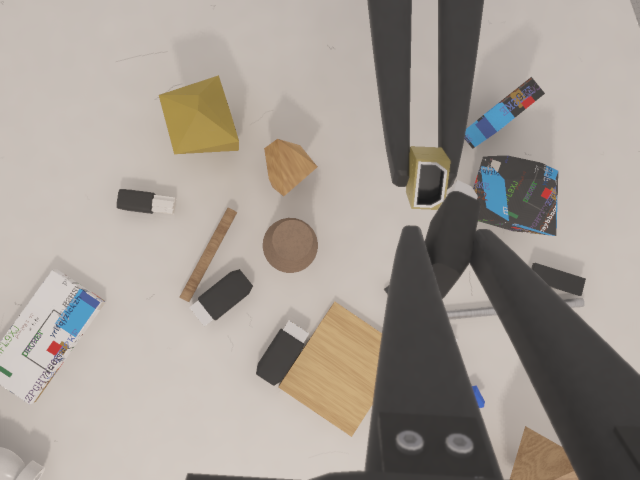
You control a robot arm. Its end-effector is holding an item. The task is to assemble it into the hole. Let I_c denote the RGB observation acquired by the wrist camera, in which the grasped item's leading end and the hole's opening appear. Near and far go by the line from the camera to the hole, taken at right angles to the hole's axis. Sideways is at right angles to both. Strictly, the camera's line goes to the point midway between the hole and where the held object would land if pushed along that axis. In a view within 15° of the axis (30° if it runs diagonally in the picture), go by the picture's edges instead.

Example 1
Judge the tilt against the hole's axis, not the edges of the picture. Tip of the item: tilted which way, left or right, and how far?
23.6° to the right
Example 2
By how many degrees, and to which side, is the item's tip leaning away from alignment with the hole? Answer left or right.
23.6 degrees, right
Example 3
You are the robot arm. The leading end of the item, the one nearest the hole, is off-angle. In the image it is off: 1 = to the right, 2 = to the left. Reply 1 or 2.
1
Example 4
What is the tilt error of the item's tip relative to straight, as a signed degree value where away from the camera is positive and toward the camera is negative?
-8.0°
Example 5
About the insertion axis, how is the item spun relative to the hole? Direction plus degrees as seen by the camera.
CW 19.5°
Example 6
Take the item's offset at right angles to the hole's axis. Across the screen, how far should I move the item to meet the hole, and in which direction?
6.4 mm to the left
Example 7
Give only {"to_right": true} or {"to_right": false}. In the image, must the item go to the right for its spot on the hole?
{"to_right": false}
